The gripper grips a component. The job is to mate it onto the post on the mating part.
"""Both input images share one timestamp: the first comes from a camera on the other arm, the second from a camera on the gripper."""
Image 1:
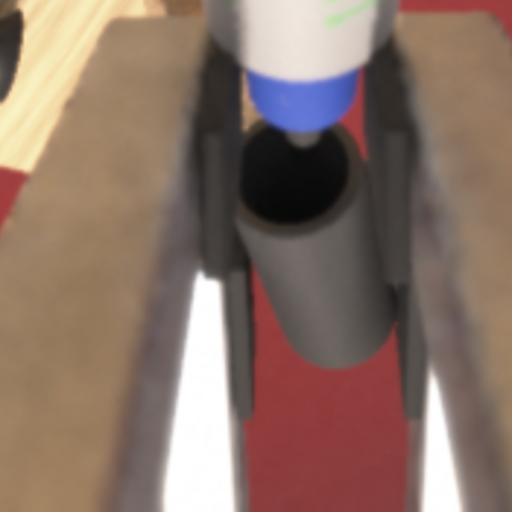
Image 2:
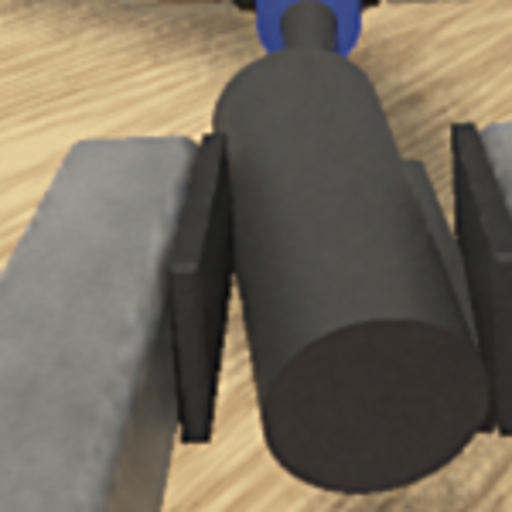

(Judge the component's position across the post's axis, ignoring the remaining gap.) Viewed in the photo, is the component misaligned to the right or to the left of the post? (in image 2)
Left

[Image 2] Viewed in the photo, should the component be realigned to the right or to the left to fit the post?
Right

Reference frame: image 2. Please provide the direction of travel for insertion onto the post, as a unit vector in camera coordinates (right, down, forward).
[0.04, -0.41, 0.91]

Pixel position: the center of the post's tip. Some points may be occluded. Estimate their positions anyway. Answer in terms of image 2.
(309, 69)

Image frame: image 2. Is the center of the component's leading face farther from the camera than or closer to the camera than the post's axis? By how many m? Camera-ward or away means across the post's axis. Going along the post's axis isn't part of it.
0.0004 m farther

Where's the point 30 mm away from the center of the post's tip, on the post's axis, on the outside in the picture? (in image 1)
(305, 246)

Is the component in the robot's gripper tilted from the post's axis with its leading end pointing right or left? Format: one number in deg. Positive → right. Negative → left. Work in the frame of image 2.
-9

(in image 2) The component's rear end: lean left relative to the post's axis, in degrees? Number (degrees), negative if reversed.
-9

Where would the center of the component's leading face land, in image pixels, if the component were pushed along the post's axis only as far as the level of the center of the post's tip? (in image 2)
(295, 72)

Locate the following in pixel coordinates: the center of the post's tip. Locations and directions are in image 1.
(303, 130)

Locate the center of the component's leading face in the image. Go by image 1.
(291, 170)

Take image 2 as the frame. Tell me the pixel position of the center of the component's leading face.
(295, 120)

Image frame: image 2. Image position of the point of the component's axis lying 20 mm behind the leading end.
(328, 238)

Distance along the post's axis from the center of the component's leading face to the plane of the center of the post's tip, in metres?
0.0098 m

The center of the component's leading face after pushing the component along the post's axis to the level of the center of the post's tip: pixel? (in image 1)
(290, 128)

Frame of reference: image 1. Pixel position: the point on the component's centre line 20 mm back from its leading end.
(315, 241)
